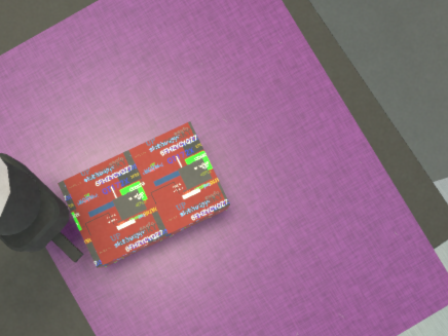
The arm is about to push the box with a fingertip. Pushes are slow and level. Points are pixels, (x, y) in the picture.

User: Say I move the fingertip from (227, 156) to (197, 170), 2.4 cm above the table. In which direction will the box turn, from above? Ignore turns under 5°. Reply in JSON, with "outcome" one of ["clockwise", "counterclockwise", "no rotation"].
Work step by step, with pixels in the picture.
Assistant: In the picture, it goes mostly left.
The center of mass is at (145, 196).
The push's line passes through the center of mass.
Pushing left, through the center of mass, slides it with almost no turn.
Answer: {"outcome": "no rotation"}
